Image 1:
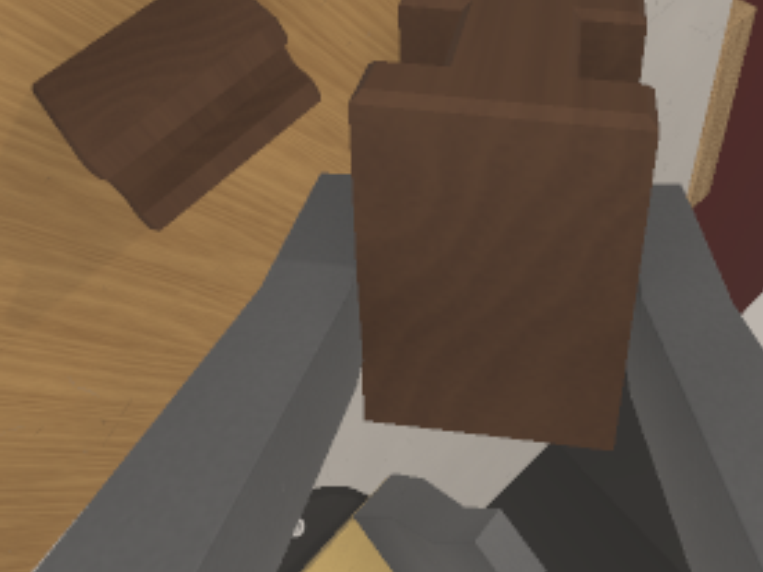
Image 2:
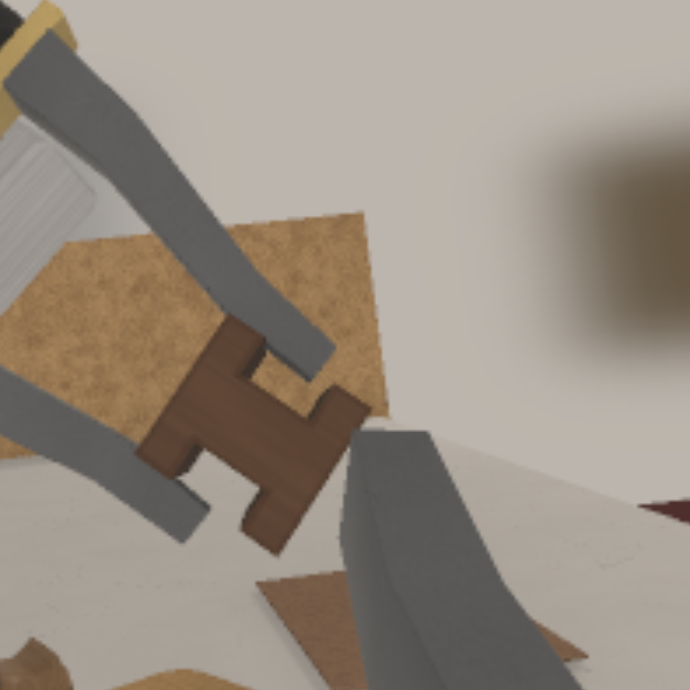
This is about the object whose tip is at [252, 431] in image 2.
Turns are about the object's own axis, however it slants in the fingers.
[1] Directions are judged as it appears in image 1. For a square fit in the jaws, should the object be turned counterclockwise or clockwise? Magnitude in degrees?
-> 5° counterclockwise

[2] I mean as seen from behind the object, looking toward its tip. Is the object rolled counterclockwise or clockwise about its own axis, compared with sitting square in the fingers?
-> Clockwise

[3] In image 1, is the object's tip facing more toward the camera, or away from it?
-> Away

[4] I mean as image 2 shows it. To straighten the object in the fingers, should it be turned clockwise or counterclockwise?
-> Clockwise
